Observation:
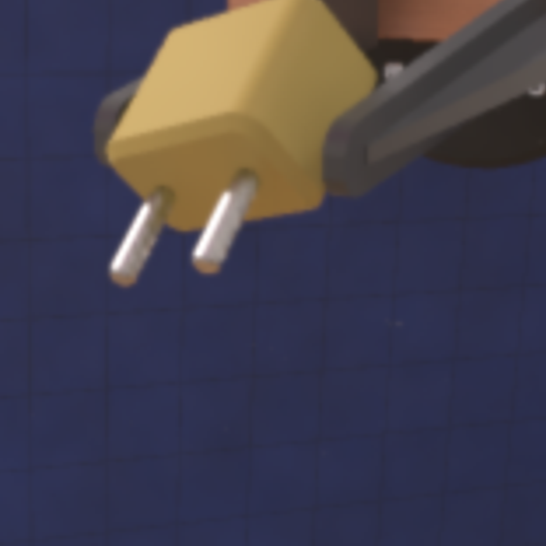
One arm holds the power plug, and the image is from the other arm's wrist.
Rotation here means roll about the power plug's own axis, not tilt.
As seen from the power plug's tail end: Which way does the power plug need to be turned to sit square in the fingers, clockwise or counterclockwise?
Counterclockwise

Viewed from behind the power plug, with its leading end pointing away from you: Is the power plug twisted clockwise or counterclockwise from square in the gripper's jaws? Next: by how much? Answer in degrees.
22° clockwise

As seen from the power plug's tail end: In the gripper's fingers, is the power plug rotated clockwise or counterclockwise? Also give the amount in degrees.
22° clockwise

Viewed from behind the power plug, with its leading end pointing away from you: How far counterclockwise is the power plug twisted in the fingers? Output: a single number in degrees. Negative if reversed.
-22
